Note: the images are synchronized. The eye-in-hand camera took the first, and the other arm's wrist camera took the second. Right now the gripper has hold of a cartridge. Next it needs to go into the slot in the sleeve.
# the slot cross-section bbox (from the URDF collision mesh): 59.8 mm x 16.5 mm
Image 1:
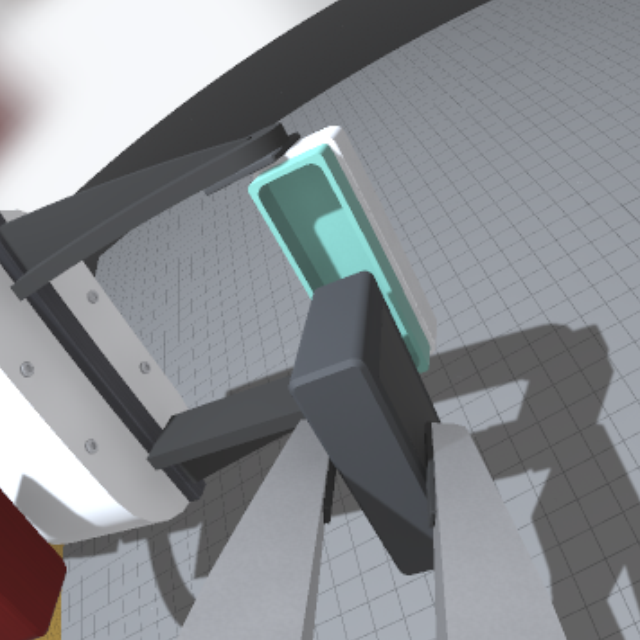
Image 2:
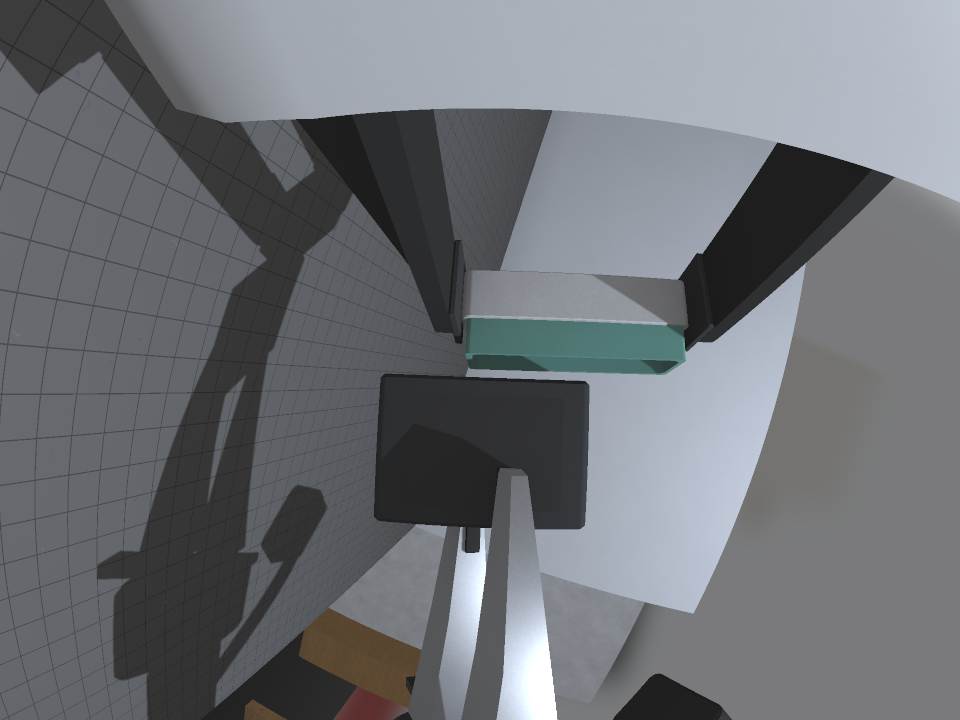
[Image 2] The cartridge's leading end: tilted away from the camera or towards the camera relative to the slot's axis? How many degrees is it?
Towards, 4 degrees
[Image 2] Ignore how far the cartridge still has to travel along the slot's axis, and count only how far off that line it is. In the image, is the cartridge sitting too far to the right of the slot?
No
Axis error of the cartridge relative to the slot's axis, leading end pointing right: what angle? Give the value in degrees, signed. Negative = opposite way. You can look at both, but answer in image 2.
0
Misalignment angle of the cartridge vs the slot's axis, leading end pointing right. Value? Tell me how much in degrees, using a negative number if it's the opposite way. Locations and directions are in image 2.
0
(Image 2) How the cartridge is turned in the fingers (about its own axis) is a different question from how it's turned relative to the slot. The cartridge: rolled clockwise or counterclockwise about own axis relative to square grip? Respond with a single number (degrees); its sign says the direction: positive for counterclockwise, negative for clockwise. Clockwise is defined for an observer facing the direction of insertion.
+24
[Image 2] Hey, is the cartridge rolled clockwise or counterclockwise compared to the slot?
Clockwise
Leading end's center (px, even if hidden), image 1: (388, 375)
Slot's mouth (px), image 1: (343, 281)
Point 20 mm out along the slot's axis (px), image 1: (330, 322)
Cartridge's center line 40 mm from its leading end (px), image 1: (385, 482)
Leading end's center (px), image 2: (485, 380)
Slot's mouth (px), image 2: (575, 364)
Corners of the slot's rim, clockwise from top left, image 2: (470, 354), (681, 361), (662, 373), (473, 368)
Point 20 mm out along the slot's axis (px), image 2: (574, 433)
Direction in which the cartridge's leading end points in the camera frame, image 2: [0.04, -0.98, 0.17]
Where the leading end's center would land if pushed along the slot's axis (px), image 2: (485, 362)
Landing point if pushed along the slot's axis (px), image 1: (390, 364)
